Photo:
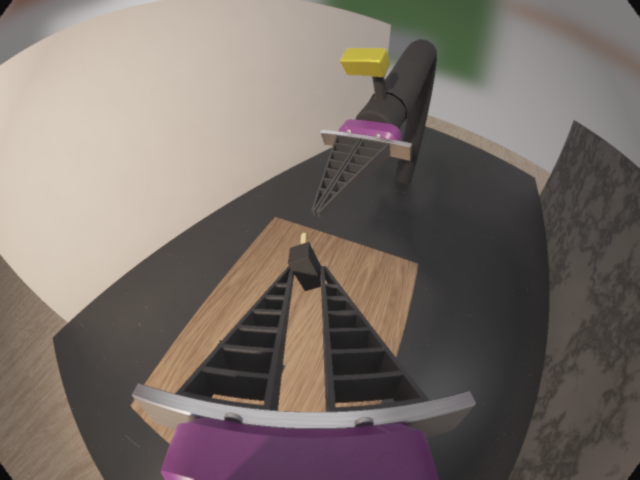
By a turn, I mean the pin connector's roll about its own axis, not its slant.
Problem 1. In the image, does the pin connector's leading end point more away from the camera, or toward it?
Away
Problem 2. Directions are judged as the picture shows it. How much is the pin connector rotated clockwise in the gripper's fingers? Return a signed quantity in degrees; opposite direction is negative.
-23
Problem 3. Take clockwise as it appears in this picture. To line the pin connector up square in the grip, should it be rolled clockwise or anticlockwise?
Clockwise
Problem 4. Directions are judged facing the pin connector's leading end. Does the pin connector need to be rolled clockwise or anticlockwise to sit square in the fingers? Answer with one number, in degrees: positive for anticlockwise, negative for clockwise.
23
